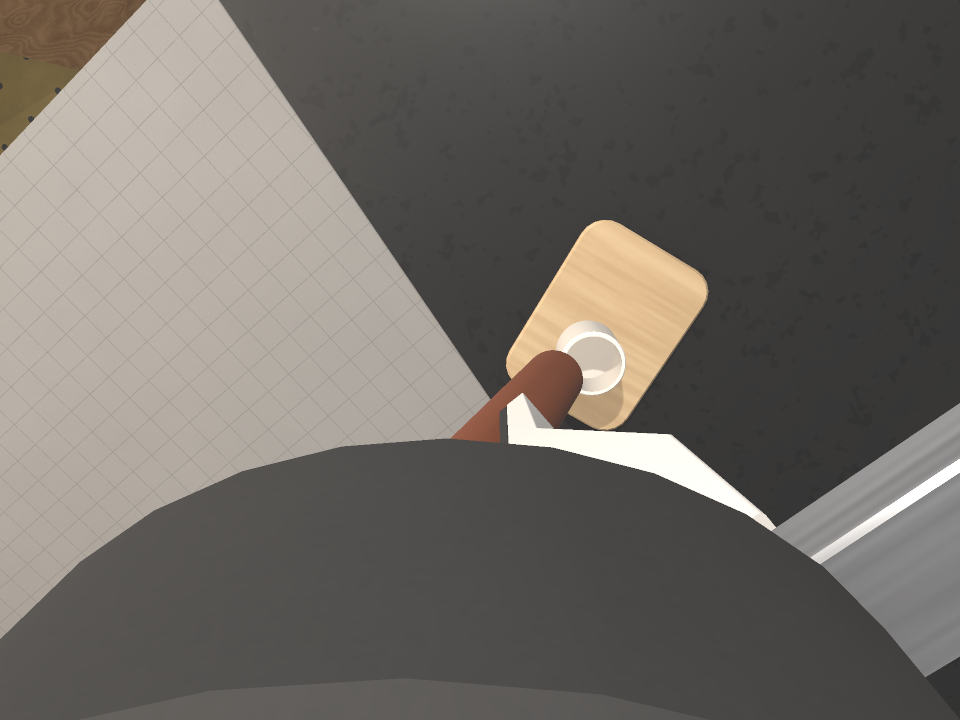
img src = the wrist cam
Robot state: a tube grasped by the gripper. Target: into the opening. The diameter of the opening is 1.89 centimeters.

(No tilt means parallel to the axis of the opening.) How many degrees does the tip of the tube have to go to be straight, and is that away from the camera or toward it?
7°, toward the camera

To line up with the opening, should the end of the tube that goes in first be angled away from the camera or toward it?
toward

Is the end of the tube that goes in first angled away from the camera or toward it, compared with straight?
away

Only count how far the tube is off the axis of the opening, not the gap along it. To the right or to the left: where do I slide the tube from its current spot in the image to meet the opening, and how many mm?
To the right, 12.9 mm

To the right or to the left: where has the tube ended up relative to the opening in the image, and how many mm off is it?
To the left, 12.9 mm

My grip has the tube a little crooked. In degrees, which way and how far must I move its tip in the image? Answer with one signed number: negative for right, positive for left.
12°

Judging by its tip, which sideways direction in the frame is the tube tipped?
Right

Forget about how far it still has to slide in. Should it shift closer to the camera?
No

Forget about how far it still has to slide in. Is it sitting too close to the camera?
Yes
